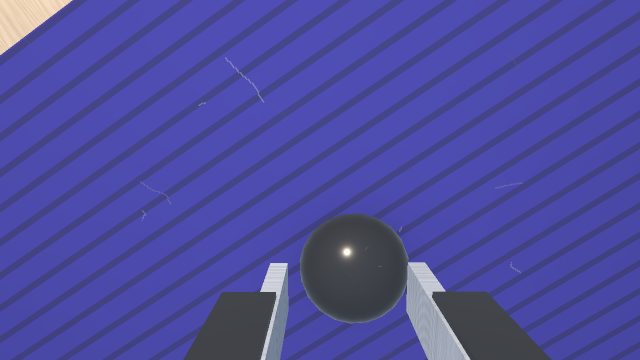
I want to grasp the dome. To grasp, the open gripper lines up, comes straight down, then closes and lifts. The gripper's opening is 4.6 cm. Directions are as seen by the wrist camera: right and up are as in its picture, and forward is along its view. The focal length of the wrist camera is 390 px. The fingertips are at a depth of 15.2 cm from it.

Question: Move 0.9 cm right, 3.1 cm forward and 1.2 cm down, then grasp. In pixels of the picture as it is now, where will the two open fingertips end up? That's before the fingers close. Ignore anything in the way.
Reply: (312, 293) and (411, 293)

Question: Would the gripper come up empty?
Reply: Yes.

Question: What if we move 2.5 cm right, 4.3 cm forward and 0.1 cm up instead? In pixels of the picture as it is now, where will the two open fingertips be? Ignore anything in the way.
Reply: (345, 259) and (437, 259)

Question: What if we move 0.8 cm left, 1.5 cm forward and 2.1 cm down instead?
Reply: (272, 324) and (379, 324)
